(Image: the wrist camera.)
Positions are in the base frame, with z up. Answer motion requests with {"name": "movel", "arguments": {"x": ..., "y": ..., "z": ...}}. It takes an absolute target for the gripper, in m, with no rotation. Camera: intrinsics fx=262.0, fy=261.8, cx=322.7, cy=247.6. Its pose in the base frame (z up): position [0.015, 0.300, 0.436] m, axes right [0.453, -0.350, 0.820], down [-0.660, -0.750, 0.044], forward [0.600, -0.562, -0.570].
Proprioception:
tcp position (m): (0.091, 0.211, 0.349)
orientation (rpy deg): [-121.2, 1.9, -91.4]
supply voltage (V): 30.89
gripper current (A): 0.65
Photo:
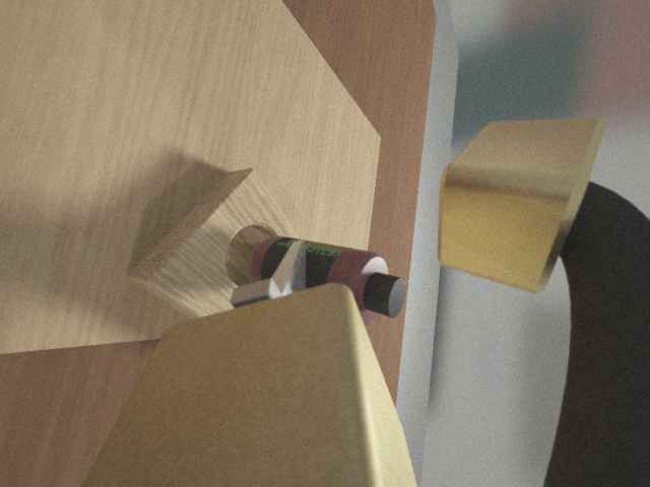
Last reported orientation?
[-121.2, 1.9, -91.4]

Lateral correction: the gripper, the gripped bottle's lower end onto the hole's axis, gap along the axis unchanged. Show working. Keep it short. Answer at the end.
Now at (0.091, 0.211, 0.349)
Move by (0.001, 0.002, 0.000)
x: 0.091 + 0.001 = 0.092
y: 0.211 + 0.002 = 0.213
z: 0.349 + 0.000 = 0.349
Answer: {"name": "movel", "arguments": {"x": 0.092, "y": 0.213, "z": 0.349}}

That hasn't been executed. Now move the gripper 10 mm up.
{"name": "movel", "arguments": {"x": 0.091, "y": 0.211, "z": 0.359}}
